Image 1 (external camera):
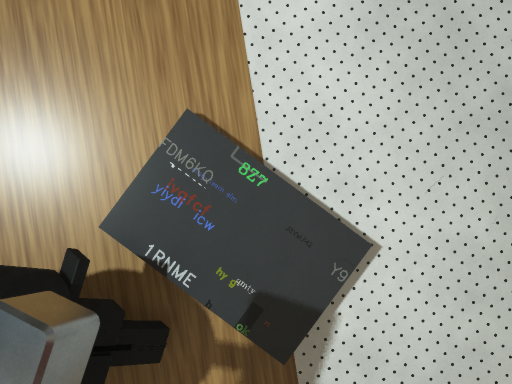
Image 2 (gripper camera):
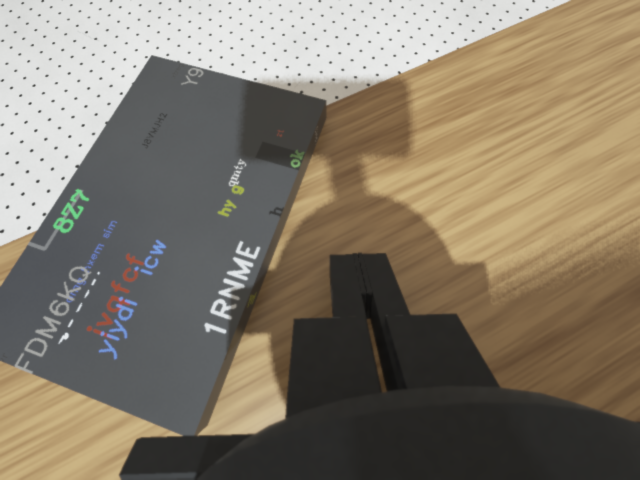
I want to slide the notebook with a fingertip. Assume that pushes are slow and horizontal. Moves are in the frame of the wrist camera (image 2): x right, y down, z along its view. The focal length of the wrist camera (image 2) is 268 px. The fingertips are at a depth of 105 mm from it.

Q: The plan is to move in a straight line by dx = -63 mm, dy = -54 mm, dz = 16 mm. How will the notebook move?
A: It slides, and turns counterclockwise by about 35° (seen from above).

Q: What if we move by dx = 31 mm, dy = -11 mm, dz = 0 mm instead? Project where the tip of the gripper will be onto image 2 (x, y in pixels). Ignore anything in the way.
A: (435, 236)

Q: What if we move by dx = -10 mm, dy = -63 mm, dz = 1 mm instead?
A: (331, 104)

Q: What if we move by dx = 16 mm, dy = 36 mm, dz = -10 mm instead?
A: (404, 368)
